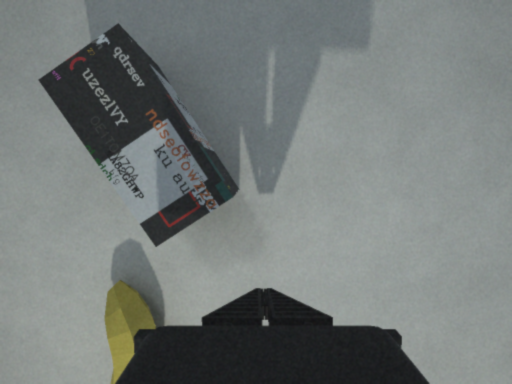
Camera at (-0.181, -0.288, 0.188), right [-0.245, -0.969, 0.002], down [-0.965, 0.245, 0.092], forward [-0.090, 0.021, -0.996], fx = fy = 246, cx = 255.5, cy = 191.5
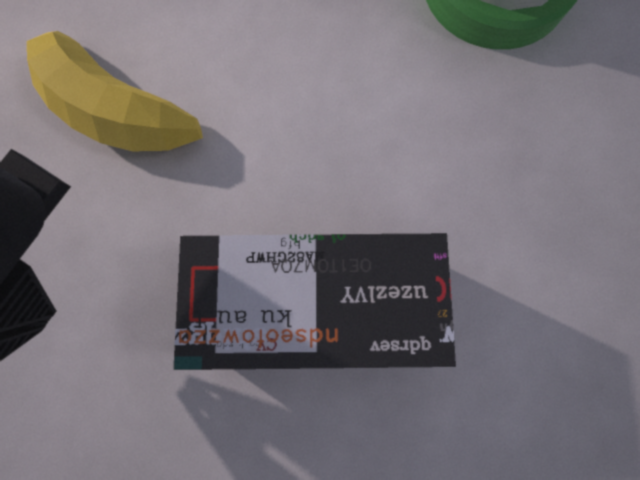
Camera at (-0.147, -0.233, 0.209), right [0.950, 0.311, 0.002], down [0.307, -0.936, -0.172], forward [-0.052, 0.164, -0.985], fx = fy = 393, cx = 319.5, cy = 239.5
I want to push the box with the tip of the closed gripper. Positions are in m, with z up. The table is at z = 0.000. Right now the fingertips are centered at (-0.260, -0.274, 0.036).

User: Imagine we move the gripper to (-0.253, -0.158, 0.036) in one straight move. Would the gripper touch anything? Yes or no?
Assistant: No

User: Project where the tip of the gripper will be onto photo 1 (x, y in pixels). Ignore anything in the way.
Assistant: (89, 326)

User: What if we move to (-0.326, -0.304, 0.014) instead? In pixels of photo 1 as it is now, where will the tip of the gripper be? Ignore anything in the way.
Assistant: (322, 350)

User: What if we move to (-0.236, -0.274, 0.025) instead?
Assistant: (254, 253)
